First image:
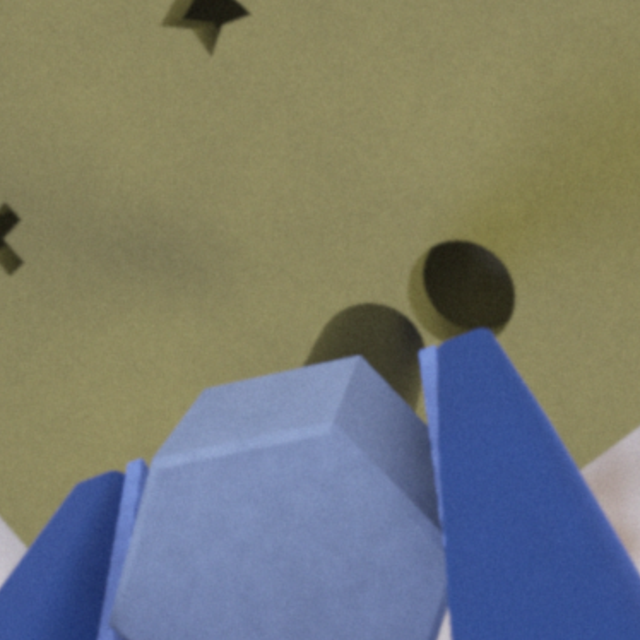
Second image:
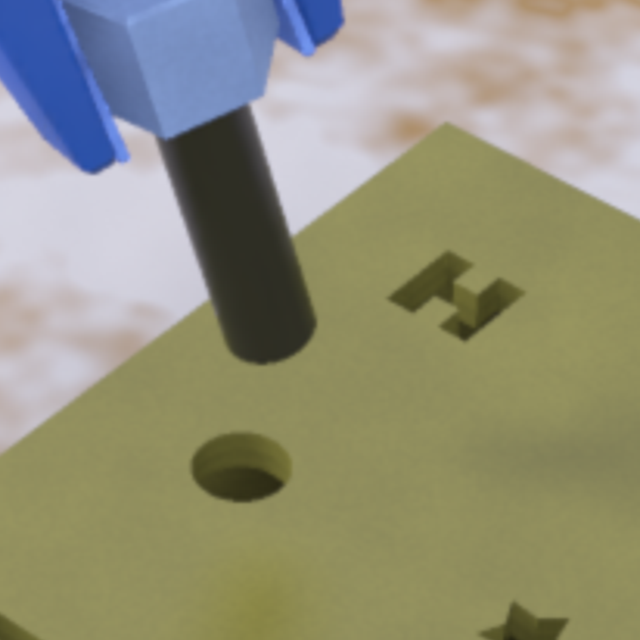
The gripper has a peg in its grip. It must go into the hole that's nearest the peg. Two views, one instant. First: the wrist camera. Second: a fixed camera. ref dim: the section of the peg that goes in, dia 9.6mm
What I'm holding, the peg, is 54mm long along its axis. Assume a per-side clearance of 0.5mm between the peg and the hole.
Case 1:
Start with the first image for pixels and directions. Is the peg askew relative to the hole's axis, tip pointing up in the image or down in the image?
down
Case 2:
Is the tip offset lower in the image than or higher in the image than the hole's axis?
lower
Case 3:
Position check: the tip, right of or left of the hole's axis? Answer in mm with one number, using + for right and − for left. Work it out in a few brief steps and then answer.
Tip at (371, 355), hole at (460, 293)
Gap along the axis ≈ 17.4 mm
Pushed straight in, it lands at (430, 296)
Its miss has a component of 30.4 px left
Scale that way ≈ 10.17 px/mm
Offset = 30.4 / 10.17 = 3.0 mm
=> -3.0
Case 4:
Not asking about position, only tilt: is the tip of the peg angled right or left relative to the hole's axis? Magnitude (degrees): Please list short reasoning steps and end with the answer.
Tip at (371, 355)
50 mm back along its center line: (290, 570)
If it were straight, that would be at (90, 634)
The difference has a component of 192.7 px right
At about 16.41 px/mm, that's 192.7 / 16.41 = 11.7 mm
Its tail end leans asin(11.7 / 50) = 14° that way, so its tip points left
=> left, 14°
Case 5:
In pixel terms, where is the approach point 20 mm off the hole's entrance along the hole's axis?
(395, 362)
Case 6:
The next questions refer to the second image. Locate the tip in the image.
(272, 334)
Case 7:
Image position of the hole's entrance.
(241, 466)
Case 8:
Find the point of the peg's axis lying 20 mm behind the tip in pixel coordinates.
(228, 199)
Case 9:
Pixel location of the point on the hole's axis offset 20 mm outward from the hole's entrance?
(243, 319)
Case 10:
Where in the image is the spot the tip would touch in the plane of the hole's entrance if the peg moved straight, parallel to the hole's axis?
(269, 461)
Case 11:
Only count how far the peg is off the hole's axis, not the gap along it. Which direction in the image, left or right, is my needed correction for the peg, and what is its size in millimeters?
Left, 2.9 mm
